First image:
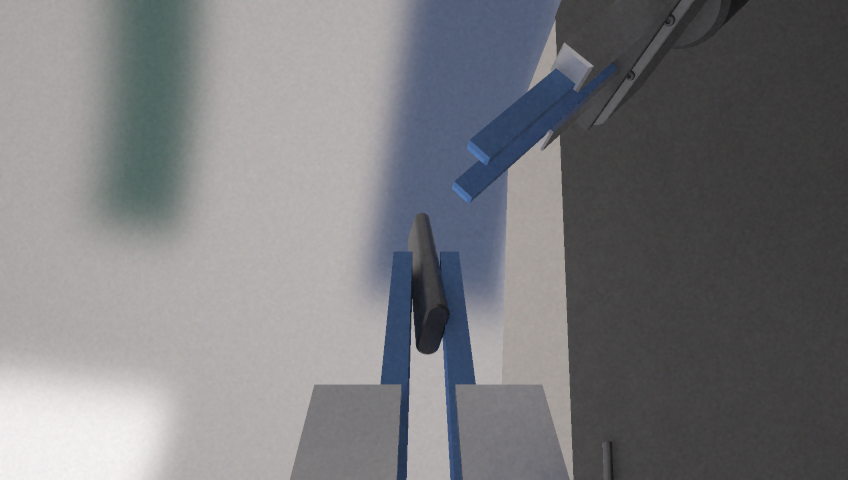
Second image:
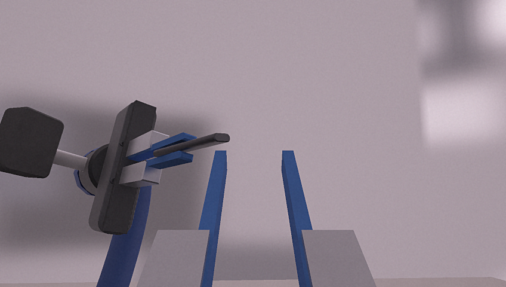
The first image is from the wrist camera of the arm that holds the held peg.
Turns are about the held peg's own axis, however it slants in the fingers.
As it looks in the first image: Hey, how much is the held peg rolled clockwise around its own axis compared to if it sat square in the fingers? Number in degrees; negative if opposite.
+16
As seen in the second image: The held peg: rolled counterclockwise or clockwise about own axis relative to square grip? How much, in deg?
Counterclockwise, 16 degrees
